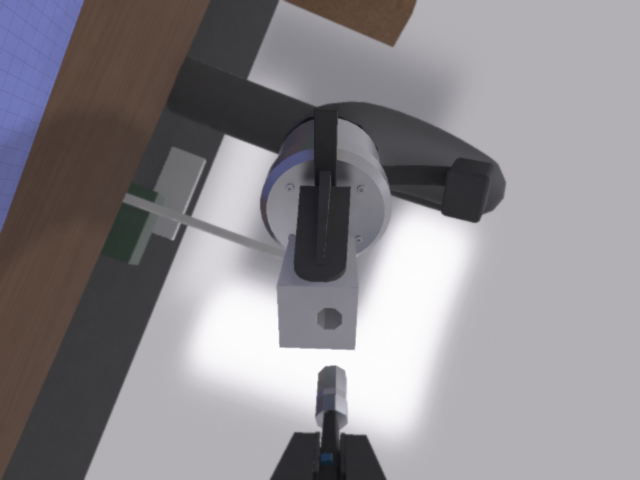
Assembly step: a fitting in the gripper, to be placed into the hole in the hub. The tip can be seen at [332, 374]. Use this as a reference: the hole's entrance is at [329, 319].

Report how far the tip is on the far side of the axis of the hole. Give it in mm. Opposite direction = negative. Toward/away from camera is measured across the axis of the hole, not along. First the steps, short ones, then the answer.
Tip at [332, 374], hole at [329, 319]
Gap along the axis ≈ 30.0 mm
Pushed straight in, it lands at [333, 324]
Its miss has a component of 4.9 px away from the camera
Scale that way ≈ 2.06 px/mm
Offset = 4.9 / 2.06 = 2.4 mm
Final answer: 2.4

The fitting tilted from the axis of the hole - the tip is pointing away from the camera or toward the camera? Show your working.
If it were straight, the fitting would be seen about 41° from end-on
It's seen about 48° from end-on
Its back end leans 48 - 41 = 7° away from the camera, so its tip points toward the camera
Final answer: toward

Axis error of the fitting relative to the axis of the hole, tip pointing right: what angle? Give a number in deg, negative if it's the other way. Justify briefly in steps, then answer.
Tip at [332, 374]
30 mm back along its center line: [330, 456]
If it were straight, that would be at [331, 448]
The difference has a component of 0.0 px right
At about 3.55 px/mm, that's 0.0 / 3.55 = 0.0 mm
Its back end leans asin(0.0 / 30) = 0° that way
Final answer: 0

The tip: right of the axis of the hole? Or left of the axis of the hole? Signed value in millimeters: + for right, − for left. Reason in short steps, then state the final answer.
Tip at [332, 374], hole at [329, 319]
Gap along the axis ≈ 30.0 mm
Pushed straight in, it lands at [333, 324]
Its miss has a component of 4.4 px right
Scale that way ≈ 2.46 px/mm
Offset = 4.4 / 2.46 = 1.8 mm
Final answer: 1.8
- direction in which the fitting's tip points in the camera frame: [0.04, -0.51, 0.86]
